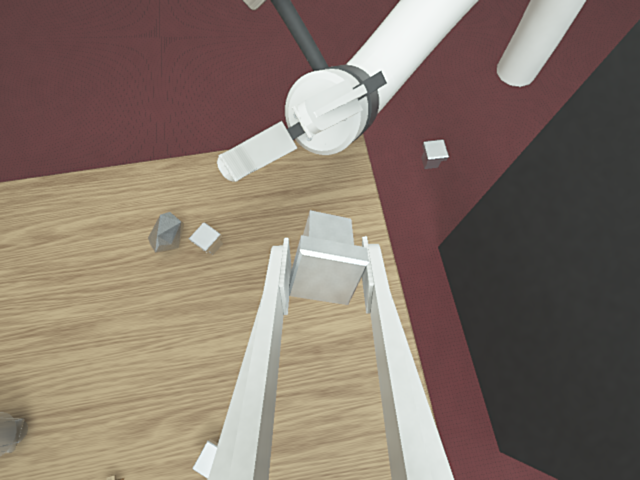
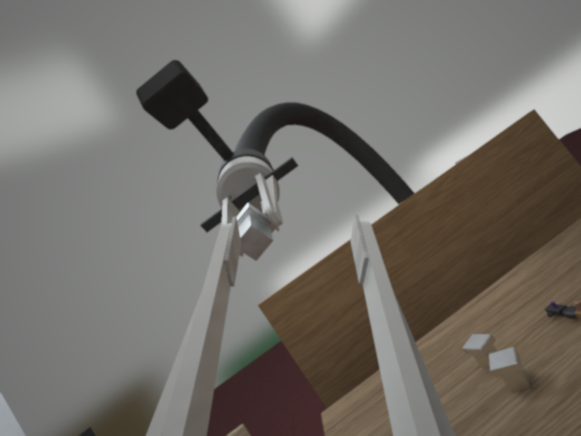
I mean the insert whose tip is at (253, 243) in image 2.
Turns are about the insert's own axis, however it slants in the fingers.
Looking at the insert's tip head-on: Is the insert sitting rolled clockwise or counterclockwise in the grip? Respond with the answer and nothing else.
counterclockwise
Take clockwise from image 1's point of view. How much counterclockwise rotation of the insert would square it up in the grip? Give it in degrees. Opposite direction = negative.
16
